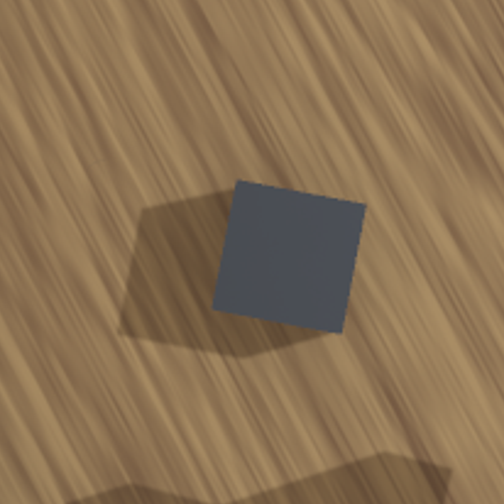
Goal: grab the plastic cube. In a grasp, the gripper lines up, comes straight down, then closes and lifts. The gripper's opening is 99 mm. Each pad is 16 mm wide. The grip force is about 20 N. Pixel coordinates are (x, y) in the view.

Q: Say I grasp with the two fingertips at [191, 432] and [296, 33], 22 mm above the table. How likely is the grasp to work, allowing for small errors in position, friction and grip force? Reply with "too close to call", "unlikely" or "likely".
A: likely
